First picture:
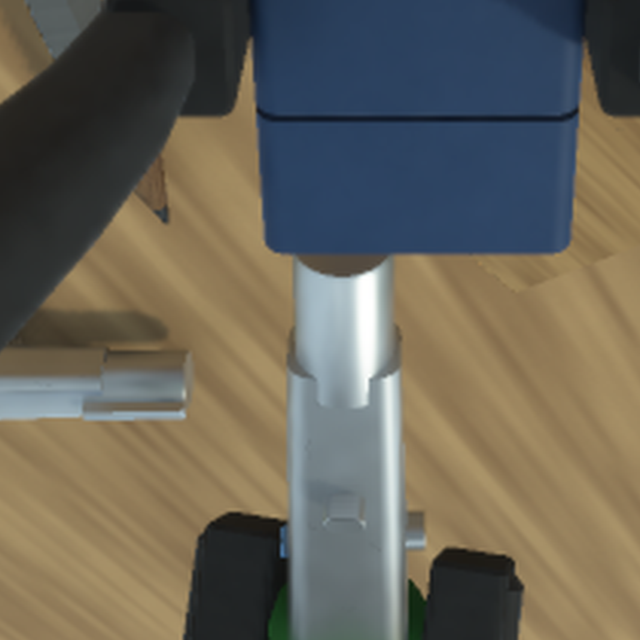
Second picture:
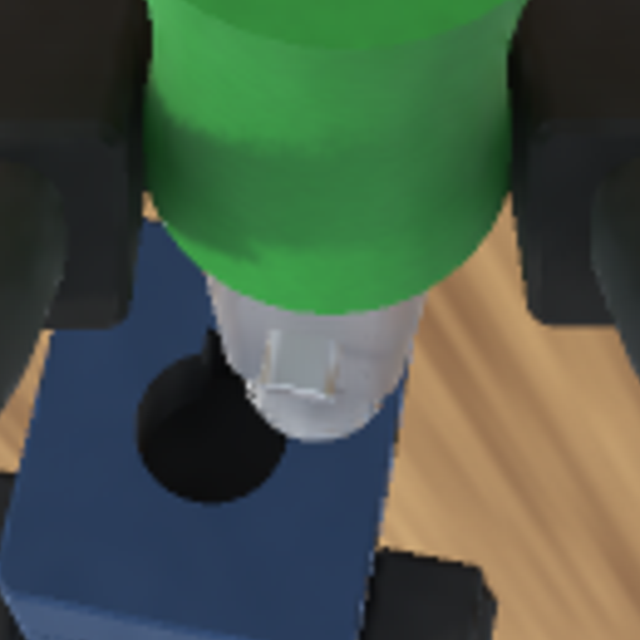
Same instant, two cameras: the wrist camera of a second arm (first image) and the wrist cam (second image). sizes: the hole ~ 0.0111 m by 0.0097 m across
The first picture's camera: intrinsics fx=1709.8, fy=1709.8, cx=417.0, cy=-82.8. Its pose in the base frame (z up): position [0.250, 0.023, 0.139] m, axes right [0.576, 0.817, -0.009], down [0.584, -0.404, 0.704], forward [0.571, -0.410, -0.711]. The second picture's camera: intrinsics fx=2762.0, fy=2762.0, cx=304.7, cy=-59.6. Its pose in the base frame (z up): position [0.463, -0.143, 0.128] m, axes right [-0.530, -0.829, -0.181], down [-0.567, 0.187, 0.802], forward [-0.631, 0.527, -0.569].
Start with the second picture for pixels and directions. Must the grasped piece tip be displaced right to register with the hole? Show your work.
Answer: Tip at (317, 368), hole at (211, 427)
Gap along the axis ≈ 12.5 mm
Pushed straight in, it lands at (315, 418)
Its miss has a component of 103.7 px right
Scale that way ≈ 15.84 px/mm
Offset = 103.7 / 15.84 = 6.5 mm
Final answer: No

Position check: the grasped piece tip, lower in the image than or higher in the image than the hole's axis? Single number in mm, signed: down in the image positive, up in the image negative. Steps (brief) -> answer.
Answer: Tip at (317, 368), hole at (211, 427)
Gap along the axis ≈ 12.5 mm
Pushed straight in, it lands at (315, 418)
Its miss has a component of 8.6 px up in the image
Scale that way ≈ 15.64 px/mm
Offset = 8.6 / 15.64 = 0.5 mm
Final answer: -0.5

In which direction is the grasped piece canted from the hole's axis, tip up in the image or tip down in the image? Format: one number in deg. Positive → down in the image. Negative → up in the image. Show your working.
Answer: Tip at (317, 368)
50 mm back along its center line: (327, 127)
If it were straight, that would be at (327, 70)
The difference has a component of 56.4 px down in the image
At about 22.29 px/mm, that's 56.4 / 22.29 = 2.5 mm
Its rear end leans asin(2.5 / 50) = 3° that way, so its tip points up in the image
Final answer: -3

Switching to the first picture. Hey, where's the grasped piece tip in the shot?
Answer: (342, 243)

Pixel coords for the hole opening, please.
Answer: (417, 144)

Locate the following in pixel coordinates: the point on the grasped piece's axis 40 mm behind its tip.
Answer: (348, 563)

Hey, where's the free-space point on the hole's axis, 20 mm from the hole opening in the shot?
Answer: (417, 322)

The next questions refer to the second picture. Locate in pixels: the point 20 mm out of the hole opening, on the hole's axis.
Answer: (202, 344)

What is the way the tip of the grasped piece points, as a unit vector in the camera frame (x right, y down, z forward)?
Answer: [0.00, 0.35, 0.94]

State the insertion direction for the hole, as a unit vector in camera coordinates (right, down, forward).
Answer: [0.00, 0.40, 0.92]

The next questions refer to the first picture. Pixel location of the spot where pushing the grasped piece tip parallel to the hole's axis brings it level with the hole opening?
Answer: (339, 129)
